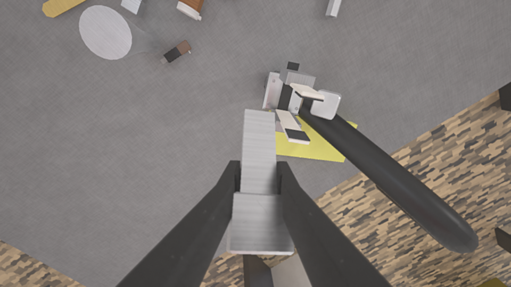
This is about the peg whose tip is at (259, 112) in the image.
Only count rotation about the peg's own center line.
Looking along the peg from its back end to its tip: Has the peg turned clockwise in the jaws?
yes
